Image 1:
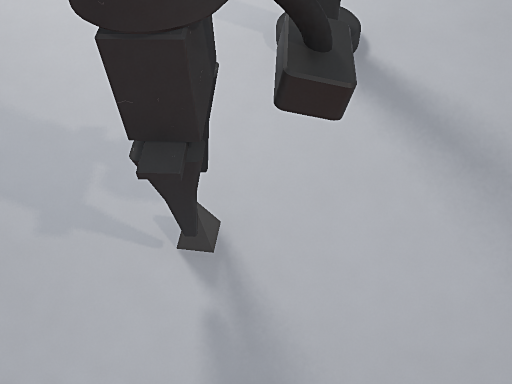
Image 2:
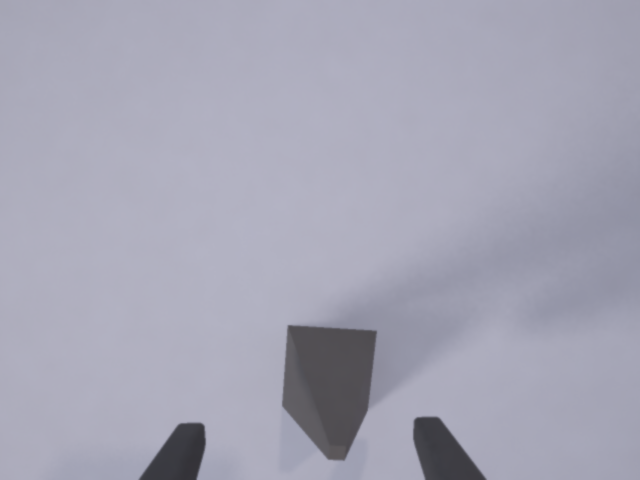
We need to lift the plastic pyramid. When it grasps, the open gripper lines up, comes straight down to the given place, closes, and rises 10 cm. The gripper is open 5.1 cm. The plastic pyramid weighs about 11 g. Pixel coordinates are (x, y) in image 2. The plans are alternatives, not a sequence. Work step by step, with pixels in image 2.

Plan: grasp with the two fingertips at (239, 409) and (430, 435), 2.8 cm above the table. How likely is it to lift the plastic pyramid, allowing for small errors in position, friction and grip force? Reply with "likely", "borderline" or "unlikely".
Way in: clear.
The fingers overlap it by 1.2 cm from their tips.
Width at the pads: 1.1 cm
Once gripped, the pads press on it about 15° from head-on.
Weight: about 11 g
Center of mass: (330, 388), 0.0 cm horizontally from the middle of where it's gripped
The pads can hold that.
Answer: likely

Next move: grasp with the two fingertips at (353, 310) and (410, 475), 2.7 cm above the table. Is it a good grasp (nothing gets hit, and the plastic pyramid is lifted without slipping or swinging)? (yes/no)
Way in: clear.
Between the pads: nothing. They close 0.2 cm to the side of it.
Answer: no
